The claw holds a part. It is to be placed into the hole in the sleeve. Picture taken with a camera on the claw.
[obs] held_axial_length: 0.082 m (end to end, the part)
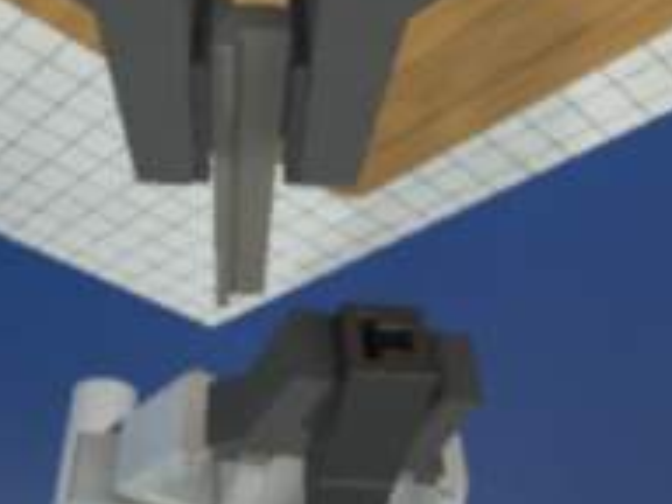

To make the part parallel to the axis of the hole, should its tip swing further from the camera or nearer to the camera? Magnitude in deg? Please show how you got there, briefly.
Tip at [240, 285]
50 mm back along its center line: [245, 153]
If it were straight, that would be at [264, 92]
The difference has a component of 54.5 px nearer to the camera
At about 3.91 px/mm, that's 54.5 / 3.91 = 13.9 mm
Its back end leans asin(13.9 / 50) = 16° that way, so its tip points further from the camera
=> Nearer, 16 deg

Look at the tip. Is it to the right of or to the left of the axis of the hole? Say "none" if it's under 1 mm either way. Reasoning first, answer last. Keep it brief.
Tip at [240, 285], hole at [387, 337]
Gap along the axis ≈ 9.1 mm
Pushed straight in, it lands at [236, 312]
Its miss has a component of 152.7 px to the left
Scale that way ≈ 4.77 px/mm
Offset = 152.7 / 4.77 = 32.0 mm
=> Left

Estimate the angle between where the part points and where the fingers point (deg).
4 deg

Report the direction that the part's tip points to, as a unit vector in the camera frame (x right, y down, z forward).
[-0.02, 0.62, 0.78]
